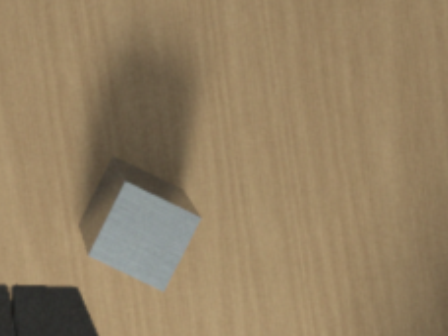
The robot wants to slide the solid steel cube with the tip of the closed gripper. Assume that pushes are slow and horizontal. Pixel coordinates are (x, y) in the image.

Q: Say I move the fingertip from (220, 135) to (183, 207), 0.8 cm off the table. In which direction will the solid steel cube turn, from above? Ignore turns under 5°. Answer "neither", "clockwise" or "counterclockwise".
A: clockwise
